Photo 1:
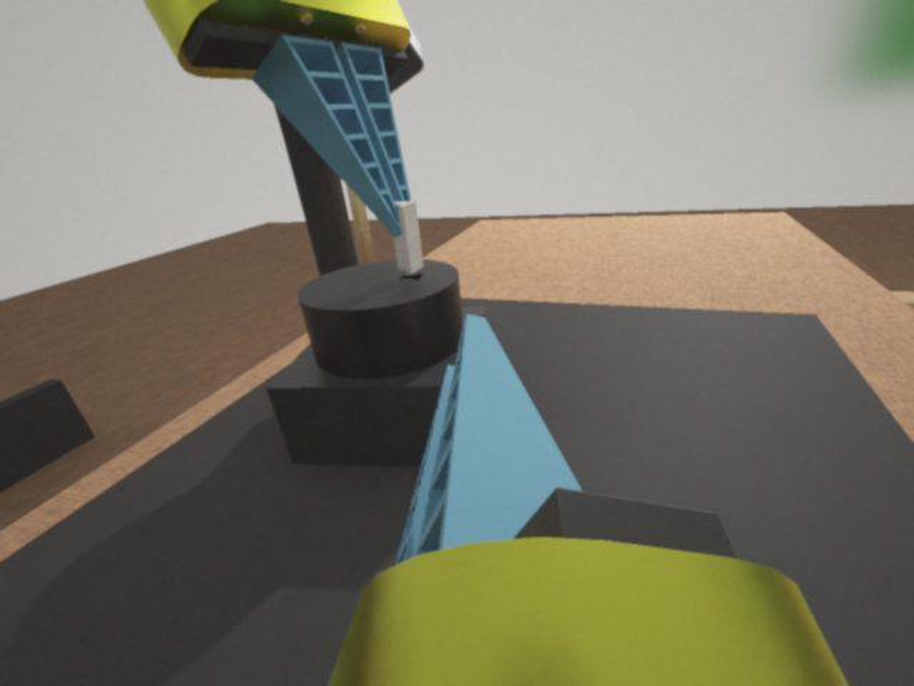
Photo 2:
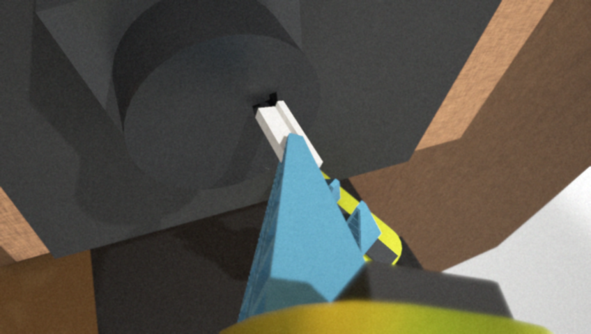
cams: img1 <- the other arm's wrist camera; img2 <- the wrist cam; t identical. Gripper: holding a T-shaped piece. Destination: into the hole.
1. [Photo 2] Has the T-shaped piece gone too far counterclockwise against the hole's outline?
No

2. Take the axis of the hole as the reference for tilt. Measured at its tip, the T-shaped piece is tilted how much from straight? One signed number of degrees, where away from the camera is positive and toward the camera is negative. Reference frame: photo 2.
-5.2°

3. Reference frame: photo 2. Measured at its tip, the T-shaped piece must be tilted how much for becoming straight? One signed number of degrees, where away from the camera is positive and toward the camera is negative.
+5.2°
